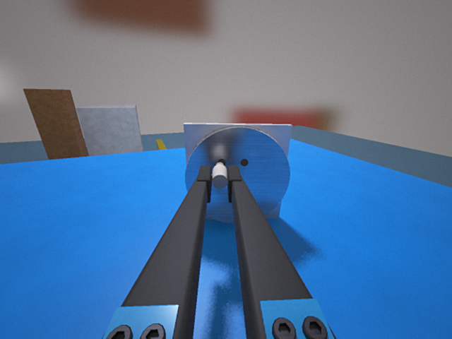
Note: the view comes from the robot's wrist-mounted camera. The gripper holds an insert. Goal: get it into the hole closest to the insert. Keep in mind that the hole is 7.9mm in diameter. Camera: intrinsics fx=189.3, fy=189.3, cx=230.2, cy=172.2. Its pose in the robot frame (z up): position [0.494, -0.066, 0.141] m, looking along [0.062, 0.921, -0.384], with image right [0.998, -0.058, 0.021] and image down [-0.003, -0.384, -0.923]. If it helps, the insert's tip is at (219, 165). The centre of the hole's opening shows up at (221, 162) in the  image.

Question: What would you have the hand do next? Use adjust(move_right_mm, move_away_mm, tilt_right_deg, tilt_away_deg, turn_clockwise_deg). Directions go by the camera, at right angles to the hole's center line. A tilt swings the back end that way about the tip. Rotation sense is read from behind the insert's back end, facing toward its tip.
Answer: adjust(1.9, 0.1, 0, -2, 0)
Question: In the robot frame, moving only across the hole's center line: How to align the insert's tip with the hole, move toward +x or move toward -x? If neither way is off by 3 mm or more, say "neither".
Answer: neither
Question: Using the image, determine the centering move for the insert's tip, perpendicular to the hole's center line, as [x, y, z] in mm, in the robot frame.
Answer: [1.9, 0.0, 0.0]
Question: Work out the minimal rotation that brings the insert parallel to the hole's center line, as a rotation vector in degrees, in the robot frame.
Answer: [-2, 0, 0]
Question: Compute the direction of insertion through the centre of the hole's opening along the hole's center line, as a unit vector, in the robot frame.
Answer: [0.00, 1.00, 0.00]
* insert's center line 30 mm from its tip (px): (219, 180)
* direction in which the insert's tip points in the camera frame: [-0.05, -0.41, 0.91]
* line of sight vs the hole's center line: 20 degrees
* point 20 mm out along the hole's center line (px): (222, 170)
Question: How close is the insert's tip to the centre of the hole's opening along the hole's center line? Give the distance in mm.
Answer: Can't tell exactly from this far: probably 0 to 20 mm. A closer look would settle it.
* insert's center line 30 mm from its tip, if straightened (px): (219, 179)
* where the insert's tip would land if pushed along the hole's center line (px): (219, 162)
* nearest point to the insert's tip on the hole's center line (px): (221, 165)
